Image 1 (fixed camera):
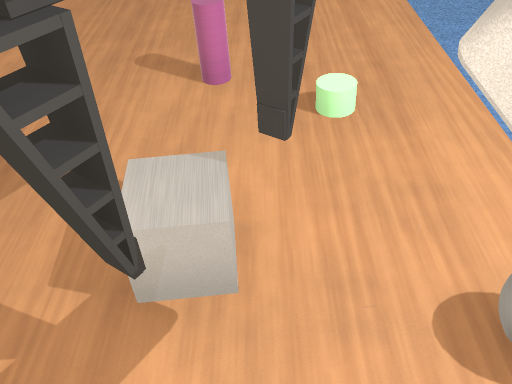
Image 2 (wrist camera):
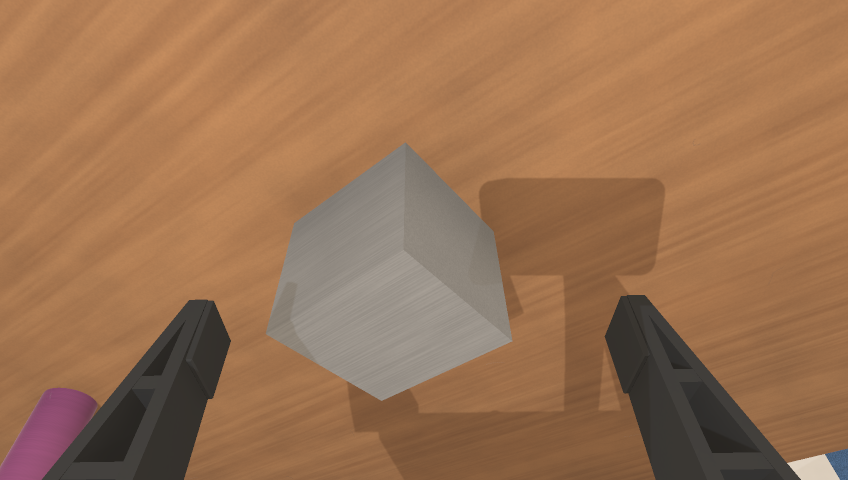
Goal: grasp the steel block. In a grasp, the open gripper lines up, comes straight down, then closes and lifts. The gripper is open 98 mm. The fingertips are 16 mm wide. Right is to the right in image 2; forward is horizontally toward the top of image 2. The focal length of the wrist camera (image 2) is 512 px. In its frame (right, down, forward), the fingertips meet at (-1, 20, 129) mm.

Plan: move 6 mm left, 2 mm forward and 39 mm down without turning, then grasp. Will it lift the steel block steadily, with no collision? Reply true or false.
false

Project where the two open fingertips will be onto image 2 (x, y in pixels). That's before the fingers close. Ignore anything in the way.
(235, 214) and (557, 211)

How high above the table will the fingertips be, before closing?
36 mm

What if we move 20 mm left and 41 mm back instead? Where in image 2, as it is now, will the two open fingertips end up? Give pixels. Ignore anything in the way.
(194, 405) and (514, 400)

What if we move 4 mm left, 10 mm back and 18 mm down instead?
(234, 292) and (572, 289)

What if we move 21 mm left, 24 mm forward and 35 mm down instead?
(155, 161) and (518, 159)

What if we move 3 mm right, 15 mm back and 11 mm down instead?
(257, 324) and (597, 320)
